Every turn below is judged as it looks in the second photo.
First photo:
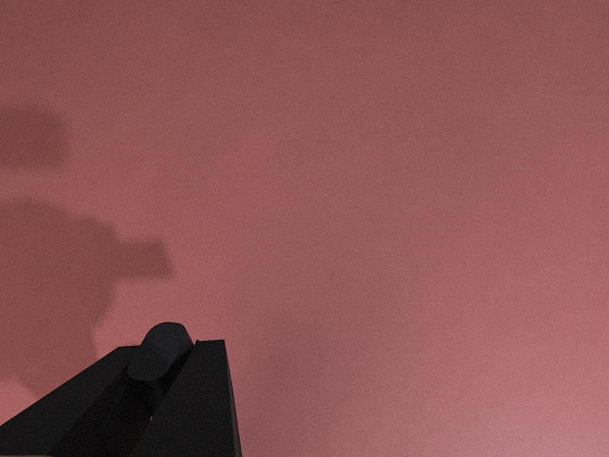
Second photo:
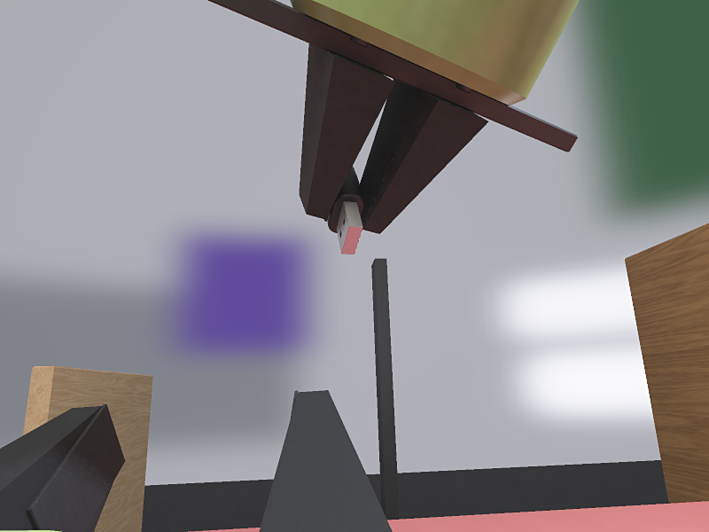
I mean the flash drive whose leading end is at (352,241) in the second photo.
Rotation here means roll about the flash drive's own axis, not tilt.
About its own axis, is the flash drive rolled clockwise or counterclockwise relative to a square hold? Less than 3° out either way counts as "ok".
Counterclockwise
